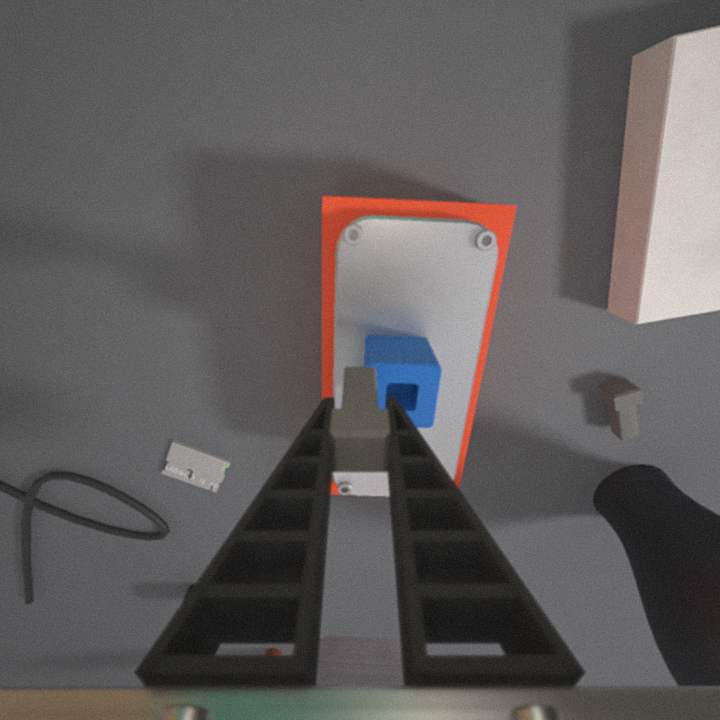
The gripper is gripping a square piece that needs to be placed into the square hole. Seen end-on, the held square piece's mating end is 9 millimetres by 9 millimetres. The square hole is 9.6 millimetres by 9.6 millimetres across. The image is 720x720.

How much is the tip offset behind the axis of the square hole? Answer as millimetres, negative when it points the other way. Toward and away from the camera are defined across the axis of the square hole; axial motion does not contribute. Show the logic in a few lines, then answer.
Tip at (359, 379), square hole at (401, 397)
Gap along the axis ≈ 3.0 mm
Pushed straight in, it lands at (359, 374)
Its miss has a component of 27.0 px toward the viewer
Scale that way ≈ 2.95 px/mm
Offset = 27.0 / 2.95 = 9.2 mm
Final answer: -9.2
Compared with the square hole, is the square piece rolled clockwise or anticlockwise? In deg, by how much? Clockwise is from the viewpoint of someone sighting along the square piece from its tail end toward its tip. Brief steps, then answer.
Across its tip, its midline runs from (344, 379) to (375, 379)
Matched to the square hole, that would run from (344, 379) to (375, 380)
So it's rolled about 2° anticlockwise
Final answer: 2° anticlockwise
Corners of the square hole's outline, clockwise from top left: (386, 382), (419, 384), (415, 411), (384, 410)
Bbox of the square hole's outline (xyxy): [384, 382, 419, 411]
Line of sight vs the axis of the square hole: 31°
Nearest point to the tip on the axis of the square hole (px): (402, 402)
